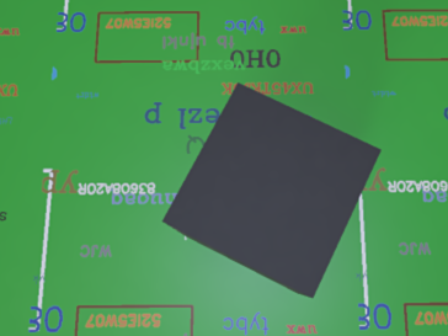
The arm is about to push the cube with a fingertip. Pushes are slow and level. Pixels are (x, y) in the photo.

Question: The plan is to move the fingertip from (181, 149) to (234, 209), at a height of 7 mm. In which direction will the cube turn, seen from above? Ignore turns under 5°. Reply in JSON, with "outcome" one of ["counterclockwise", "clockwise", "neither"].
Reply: {"outcome": "counterclockwise"}
